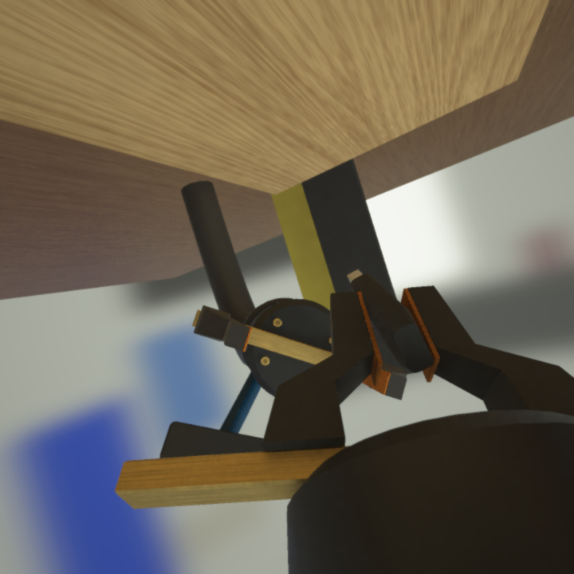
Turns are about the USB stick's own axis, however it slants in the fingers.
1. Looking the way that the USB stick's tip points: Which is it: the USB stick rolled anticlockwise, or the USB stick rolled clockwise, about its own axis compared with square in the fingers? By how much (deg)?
anticlockwise, 24.7°
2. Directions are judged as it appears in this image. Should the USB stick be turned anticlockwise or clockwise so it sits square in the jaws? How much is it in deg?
clockwise, 24.7°
